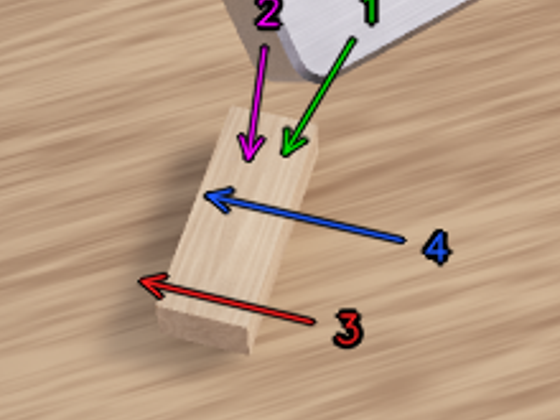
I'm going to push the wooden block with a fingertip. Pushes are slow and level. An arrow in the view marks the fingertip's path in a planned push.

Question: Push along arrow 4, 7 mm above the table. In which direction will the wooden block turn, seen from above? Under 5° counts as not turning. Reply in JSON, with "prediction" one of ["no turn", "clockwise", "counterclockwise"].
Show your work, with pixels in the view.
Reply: The push goes from (401, 240) to (208, 196).
In the view, it goes mostly left.
The center of mass is at (240, 226).
The push's line passes above the center of mass.
Pushing left, above the center of mass, turns it counterclockwise.
Answer: {"prediction": "counterclockwise"}
